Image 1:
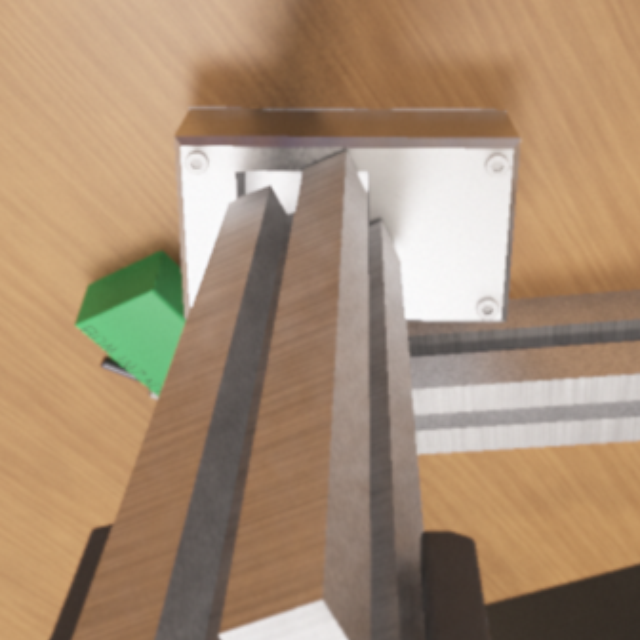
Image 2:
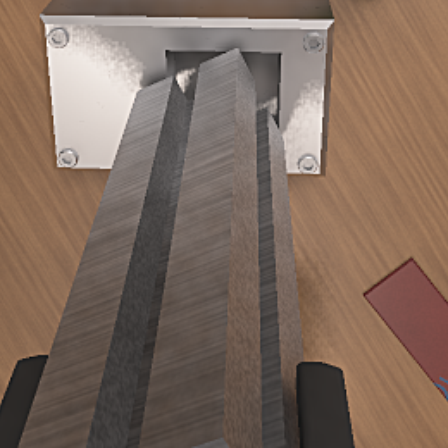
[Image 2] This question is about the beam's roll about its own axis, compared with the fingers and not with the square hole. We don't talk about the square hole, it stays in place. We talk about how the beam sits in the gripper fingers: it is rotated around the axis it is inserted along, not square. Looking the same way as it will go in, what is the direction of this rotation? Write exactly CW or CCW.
CCW
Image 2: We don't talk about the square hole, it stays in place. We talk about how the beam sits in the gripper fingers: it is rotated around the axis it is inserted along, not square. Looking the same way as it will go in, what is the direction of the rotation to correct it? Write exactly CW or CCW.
CW
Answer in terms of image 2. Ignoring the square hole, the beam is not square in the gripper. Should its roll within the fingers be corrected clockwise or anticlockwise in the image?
Clockwise
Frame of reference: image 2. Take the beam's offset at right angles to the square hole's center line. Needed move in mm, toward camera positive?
2.5 mm
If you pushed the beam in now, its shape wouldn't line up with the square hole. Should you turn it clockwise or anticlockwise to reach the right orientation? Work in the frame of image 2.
Turn it clockwise.
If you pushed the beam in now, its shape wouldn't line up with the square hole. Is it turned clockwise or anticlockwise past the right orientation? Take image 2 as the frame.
It's turned anticlockwise past it.
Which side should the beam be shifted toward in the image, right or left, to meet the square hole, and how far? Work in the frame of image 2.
Right, 2.9 mm
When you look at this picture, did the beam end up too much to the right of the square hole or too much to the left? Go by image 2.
left
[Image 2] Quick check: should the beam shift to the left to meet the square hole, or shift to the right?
It should shift to the right.
